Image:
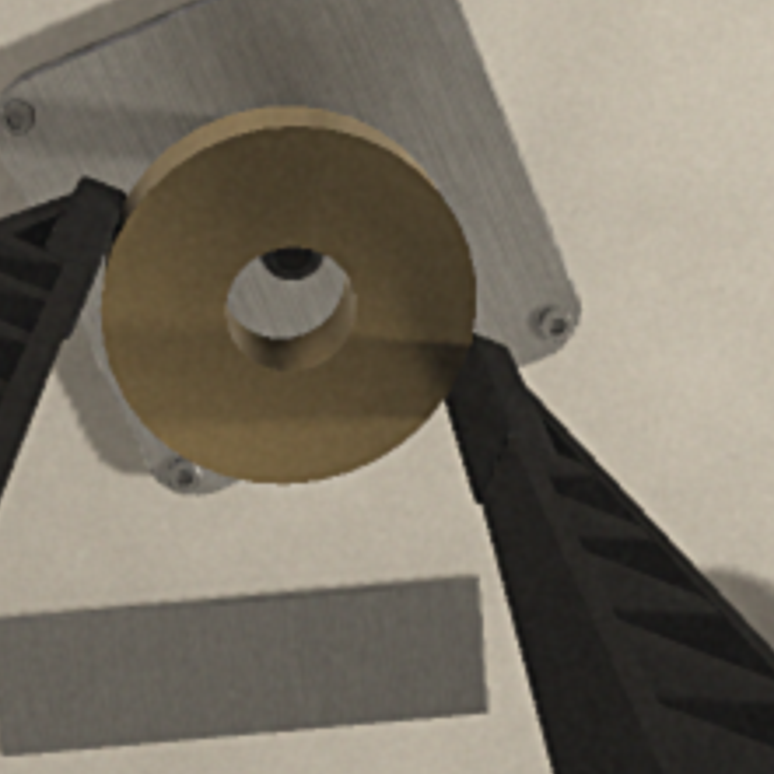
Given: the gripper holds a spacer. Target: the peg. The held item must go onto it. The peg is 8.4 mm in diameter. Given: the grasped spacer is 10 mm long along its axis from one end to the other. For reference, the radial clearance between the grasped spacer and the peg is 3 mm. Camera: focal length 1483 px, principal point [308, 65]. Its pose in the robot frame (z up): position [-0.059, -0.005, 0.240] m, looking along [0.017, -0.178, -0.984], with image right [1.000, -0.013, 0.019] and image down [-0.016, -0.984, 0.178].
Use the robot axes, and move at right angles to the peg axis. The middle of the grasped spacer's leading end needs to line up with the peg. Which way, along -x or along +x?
+x
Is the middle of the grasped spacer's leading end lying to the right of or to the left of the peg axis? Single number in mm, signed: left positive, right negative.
1.2
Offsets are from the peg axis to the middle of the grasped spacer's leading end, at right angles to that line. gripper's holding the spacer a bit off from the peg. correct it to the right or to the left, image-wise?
to the right
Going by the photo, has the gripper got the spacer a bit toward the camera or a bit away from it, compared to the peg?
A bit toward the camera, 0.7 mm.
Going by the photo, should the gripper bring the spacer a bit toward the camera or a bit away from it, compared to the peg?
A bit away from the camera, 0.7 mm.
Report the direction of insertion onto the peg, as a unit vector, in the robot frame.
[0.00, 0.00, -1.00]
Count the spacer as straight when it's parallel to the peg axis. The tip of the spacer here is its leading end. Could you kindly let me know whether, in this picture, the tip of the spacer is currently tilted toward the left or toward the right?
The tip is tilted toward the left.
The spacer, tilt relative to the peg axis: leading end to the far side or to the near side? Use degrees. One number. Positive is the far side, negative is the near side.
-1
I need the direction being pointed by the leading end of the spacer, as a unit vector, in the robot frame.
[-0.09, 0.02, -1.00]
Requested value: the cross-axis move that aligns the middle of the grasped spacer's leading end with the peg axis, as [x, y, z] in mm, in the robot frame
[1.2, -0.7, 0.0]
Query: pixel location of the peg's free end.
[292, 253]
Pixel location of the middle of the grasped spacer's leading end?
[283, 279]
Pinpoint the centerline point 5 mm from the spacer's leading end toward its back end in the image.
[287, 294]
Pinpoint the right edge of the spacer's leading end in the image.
[458, 270]
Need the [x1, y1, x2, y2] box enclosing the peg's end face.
[273, 235, 310, 271]
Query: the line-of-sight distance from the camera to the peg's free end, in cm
18.5 cm
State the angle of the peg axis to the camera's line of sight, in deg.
17°
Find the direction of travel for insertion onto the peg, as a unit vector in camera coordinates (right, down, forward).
[-0.02, -0.18, 0.98]
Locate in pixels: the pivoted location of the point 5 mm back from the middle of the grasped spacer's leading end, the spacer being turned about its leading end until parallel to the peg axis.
[283, 293]
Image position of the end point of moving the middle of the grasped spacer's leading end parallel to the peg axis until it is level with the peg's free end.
[282, 248]
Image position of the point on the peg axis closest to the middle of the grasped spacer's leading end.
[293, 285]
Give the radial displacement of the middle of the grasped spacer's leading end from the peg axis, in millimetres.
1.4 mm
